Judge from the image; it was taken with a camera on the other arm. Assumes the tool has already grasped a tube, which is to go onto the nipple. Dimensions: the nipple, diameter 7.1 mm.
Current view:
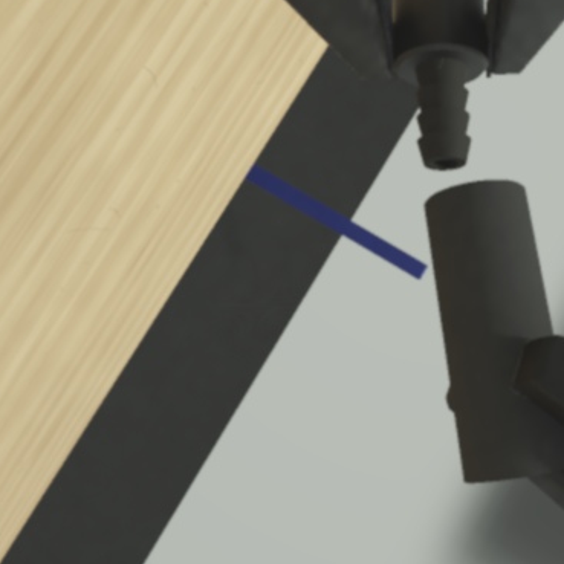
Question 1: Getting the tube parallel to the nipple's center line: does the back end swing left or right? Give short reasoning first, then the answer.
Leading end at [474, 196]
30 mm back along its center line: [519, 461]
If it were straight, that would be at [488, 464]
The difference has a component of 30.8 px right
At about 9.33 px/mm, that's 30.8 / 9.33 = 3.3 mm
Its back end leans asin(3.3 / 30) = 6° that way, so its leading end points left
Answer: Left

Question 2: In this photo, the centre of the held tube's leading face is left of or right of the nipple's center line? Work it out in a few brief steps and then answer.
Leading end at [474, 196], nipple at [445, 164]
Gap along the axis ≈ 5.5 mm
Pushed straight on, it lands at [472, 152]
Its miss has a component of 27.4 px right
Scale that way ≈ 7.97 px/mm
Offset = 27.4 / 7.97 = 3.4 mm
Answer: Right

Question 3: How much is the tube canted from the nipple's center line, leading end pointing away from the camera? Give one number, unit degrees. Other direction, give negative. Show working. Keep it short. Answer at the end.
Leading end at [474, 196]
30 mm back along its center line: [519, 461]
If it were straight, that would be at [488, 464]
The difference has a component of 0.2 px towards the camera
At about 0.74 px/mm, that's 0.2 / 0.74 = 0.3 mm
Its back end leans asin(0.3 / 30) = 1° that way, so its leading end points away from the camera
Answer: 1

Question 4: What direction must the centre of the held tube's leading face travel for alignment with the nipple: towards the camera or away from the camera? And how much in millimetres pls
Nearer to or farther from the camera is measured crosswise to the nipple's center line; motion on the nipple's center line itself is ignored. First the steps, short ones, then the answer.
Leading end at [474, 196], nipple at [445, 164]
Gap along the axis ≈ 5.5 mm
Pushed straight on, it lands at [472, 152]
Its miss has a component of 10.0 px towards the camera
Scale that way ≈ 2.62 px/mm
Offset = 10.0 / 2.62 = 3.8 mm
Answer: 3.8 mm away
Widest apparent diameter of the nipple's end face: 43 px
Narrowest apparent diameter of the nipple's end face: 14 px
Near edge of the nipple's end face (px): [444, 156]
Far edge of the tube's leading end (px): [474, 209]
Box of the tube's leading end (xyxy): [423, 178, 525, 211]
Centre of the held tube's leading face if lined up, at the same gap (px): [446, 205]
